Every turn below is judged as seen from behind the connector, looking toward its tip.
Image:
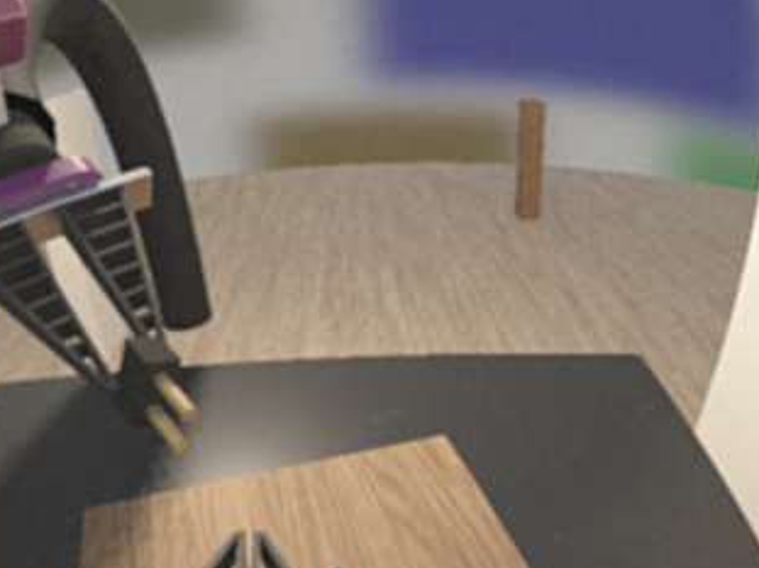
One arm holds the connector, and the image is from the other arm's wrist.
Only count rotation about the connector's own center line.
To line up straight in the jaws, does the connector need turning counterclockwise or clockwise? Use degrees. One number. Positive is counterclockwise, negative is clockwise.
-22.7

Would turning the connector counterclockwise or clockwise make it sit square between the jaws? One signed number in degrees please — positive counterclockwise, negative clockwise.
-22.7
